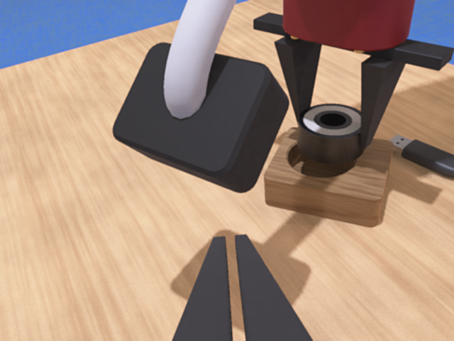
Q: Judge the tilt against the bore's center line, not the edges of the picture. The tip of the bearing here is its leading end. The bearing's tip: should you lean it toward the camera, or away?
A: away
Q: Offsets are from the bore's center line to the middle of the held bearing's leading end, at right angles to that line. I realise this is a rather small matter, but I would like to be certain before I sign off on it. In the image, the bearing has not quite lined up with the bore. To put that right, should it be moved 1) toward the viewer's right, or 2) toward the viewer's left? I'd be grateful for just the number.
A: 2
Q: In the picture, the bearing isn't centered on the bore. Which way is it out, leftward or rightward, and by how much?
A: Rightward, 5.0 mm
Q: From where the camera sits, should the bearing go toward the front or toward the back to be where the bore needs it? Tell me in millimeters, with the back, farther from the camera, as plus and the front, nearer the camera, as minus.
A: -3.9 mm
